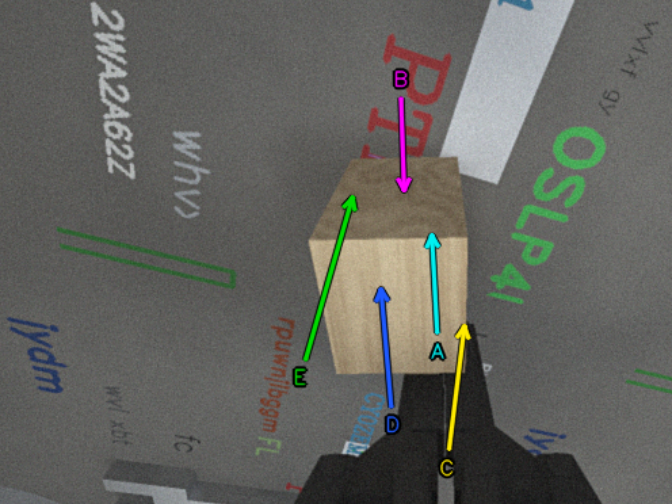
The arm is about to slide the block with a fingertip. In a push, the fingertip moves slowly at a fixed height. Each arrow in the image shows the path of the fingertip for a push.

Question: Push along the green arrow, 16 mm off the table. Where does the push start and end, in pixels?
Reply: From (305, 359) to (352, 197)

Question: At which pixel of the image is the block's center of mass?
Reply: (402, 255)

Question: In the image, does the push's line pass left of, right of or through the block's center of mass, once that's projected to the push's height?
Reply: Left of it

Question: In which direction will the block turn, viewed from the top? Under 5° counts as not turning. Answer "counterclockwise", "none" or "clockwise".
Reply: clockwise
